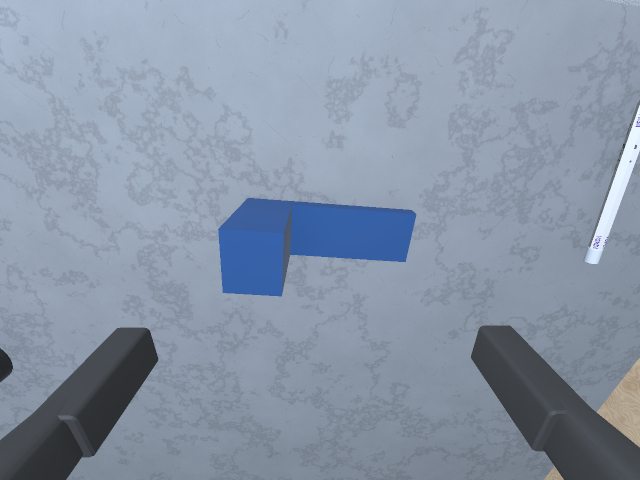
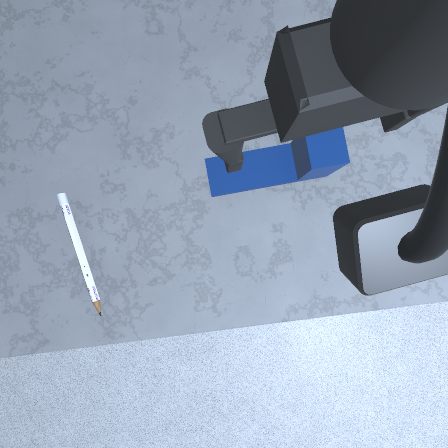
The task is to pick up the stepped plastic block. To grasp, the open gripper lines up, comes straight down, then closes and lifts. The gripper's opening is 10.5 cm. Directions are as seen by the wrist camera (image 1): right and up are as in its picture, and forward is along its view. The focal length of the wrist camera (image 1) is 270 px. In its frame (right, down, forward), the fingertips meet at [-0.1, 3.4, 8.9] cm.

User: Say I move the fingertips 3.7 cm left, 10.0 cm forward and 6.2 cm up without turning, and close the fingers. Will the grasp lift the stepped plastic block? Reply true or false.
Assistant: false

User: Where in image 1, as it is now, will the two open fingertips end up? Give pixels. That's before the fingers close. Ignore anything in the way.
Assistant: [189, 200] and [340, 200]

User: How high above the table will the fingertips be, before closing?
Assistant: 2.9 cm

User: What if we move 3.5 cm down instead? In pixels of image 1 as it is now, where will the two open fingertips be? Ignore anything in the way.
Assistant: [155, 452] and [473, 448]

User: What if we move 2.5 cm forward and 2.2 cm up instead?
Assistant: [191, 270] and [440, 269]

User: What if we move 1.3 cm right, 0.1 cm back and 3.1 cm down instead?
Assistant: [192, 443] and [515, 439]

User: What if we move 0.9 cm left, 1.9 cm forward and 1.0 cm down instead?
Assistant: [160, 352] and [423, 350]
